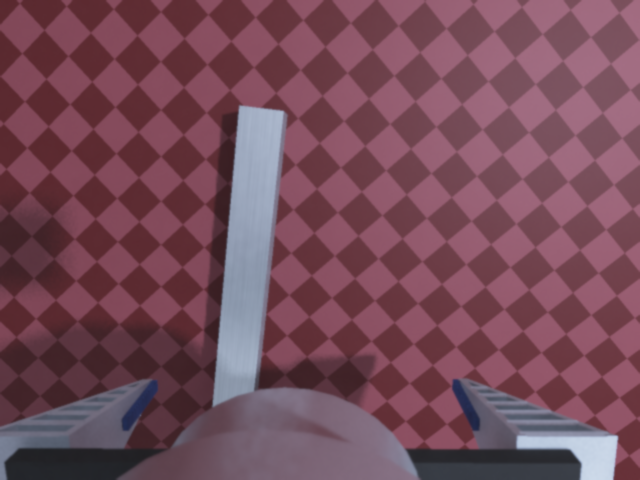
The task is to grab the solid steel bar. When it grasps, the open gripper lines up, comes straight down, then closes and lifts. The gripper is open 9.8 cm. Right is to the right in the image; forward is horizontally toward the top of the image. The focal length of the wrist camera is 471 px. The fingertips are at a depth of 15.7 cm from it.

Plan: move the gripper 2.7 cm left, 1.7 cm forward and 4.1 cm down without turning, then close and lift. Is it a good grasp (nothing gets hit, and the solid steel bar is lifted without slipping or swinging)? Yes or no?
Yes

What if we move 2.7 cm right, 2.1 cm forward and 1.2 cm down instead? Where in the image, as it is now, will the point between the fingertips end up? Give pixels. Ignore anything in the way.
(383, 313)

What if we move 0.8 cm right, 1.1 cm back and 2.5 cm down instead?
(329, 379)
